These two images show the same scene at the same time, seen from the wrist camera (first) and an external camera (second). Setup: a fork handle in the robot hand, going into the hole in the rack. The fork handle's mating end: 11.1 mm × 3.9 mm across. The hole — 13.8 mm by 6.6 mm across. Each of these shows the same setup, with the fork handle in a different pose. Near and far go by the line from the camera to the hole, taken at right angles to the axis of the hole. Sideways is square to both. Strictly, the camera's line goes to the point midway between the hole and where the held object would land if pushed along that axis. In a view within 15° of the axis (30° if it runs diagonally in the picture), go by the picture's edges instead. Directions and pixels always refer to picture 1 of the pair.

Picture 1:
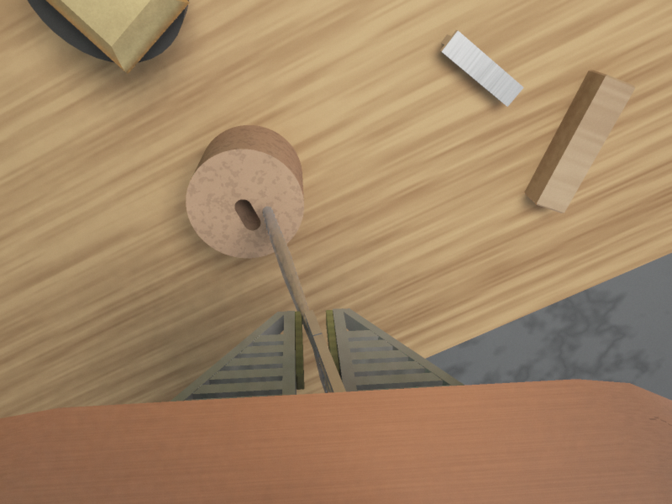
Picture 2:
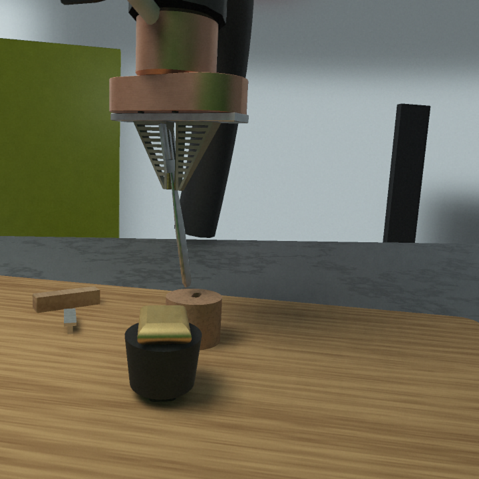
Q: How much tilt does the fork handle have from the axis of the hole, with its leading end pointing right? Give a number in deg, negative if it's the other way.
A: -8.1
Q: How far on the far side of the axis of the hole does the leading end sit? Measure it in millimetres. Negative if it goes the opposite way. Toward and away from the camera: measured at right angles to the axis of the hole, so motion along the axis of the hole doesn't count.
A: -3.1
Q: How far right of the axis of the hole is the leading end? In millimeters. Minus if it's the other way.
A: 7.9
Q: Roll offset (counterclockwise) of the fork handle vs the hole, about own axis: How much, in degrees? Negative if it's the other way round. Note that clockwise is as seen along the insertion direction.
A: -14.7
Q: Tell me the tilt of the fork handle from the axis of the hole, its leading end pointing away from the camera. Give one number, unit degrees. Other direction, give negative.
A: 5.4
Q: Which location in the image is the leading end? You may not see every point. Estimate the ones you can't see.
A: (268, 216)
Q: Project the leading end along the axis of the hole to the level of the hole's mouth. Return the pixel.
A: (269, 210)

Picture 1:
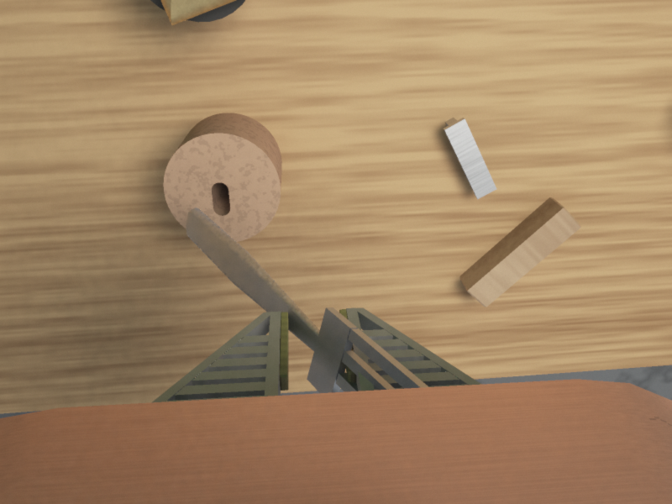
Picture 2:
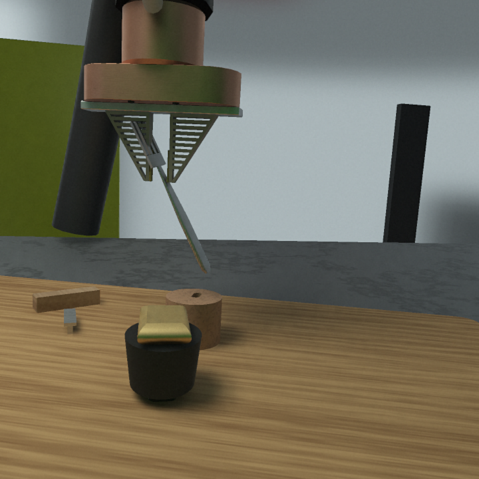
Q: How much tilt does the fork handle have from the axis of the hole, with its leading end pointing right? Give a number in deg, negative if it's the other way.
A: -24.7
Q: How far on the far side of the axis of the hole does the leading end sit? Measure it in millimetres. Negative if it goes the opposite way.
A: 3.7
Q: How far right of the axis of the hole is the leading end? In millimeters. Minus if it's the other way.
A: -8.0
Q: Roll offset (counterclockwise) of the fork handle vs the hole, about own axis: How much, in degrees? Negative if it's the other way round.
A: -17.6
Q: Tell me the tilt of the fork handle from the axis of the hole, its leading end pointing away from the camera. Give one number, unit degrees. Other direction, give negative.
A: 12.9
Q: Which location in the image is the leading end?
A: (190, 219)
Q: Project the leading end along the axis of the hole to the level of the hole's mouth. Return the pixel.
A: (198, 200)

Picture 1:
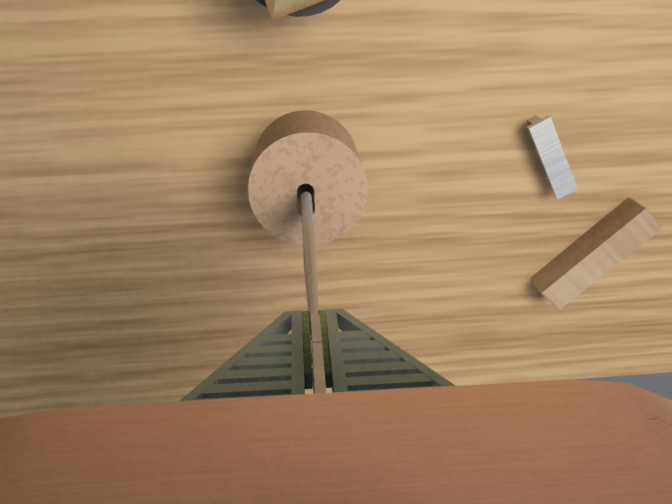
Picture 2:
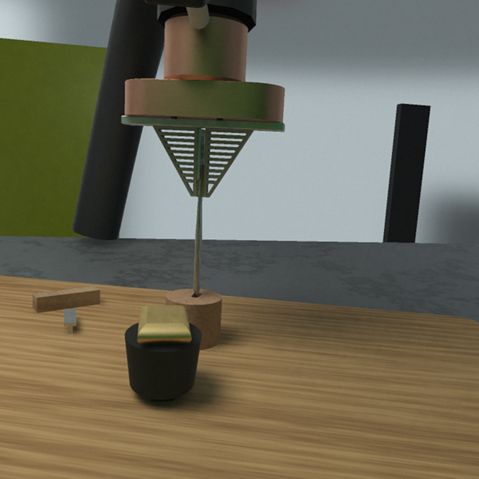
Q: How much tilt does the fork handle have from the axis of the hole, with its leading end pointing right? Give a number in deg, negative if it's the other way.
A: 0.0
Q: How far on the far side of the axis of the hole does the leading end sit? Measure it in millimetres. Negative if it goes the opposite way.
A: 0.0
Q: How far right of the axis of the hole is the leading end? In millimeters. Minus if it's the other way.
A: 0.0
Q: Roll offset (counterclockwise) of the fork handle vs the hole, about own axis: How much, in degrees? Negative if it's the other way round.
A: 0.0
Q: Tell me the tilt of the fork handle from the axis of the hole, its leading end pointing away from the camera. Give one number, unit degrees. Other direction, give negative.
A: 0.0
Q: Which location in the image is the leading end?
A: (306, 202)
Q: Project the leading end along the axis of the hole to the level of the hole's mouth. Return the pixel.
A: (306, 200)

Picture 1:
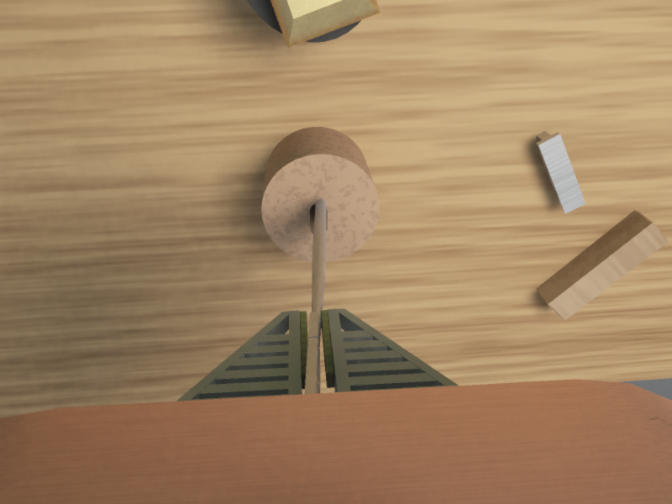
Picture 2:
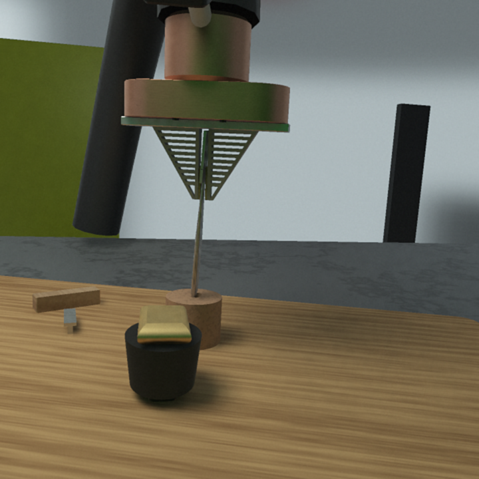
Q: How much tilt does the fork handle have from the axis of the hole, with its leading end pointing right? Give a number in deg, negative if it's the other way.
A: 3.2
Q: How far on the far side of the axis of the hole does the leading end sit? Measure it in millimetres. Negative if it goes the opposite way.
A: -4.4
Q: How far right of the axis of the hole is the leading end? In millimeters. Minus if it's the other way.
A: 1.5
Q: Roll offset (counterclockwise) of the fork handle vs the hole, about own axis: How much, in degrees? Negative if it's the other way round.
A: 0.0
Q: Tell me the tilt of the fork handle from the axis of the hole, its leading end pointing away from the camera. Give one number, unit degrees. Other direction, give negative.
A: 4.2
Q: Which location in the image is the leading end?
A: (321, 209)
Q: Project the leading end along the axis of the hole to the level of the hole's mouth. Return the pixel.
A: (321, 209)
